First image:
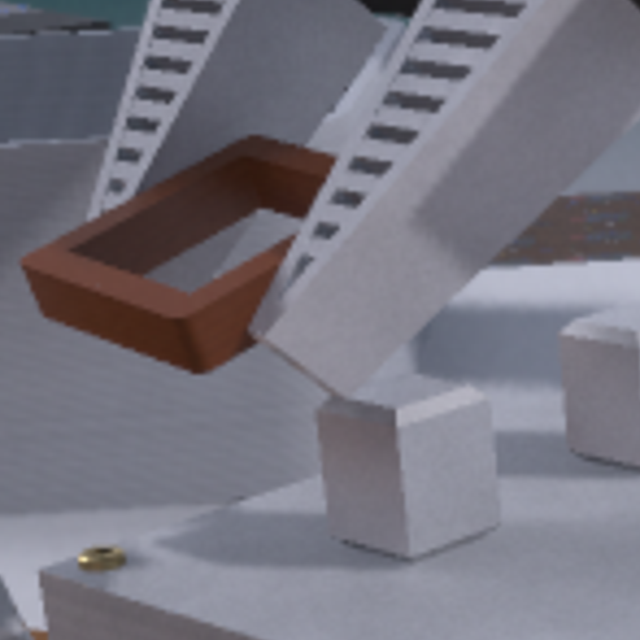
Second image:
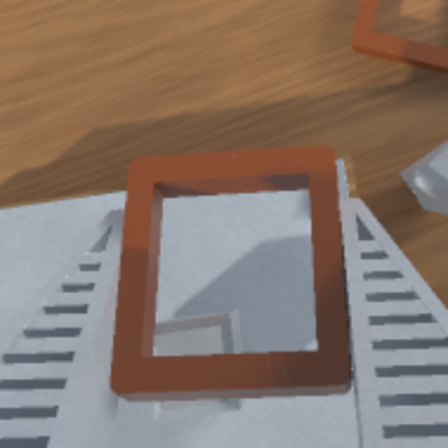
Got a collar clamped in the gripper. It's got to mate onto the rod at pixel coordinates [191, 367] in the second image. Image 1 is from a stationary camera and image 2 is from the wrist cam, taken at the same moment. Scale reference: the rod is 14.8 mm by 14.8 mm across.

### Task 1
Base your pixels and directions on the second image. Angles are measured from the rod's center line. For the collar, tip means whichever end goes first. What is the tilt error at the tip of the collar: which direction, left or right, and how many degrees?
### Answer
Right, 4°

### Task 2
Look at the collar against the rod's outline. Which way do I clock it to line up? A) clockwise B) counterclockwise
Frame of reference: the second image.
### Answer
B

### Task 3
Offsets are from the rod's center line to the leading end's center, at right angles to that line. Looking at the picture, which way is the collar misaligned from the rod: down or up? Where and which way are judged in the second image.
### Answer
Up

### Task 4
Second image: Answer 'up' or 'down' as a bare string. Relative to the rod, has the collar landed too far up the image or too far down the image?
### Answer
up

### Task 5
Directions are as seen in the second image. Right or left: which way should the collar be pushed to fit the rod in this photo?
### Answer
It should be pushed to the left.

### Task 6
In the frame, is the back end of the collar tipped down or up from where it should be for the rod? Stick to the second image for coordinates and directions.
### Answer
up
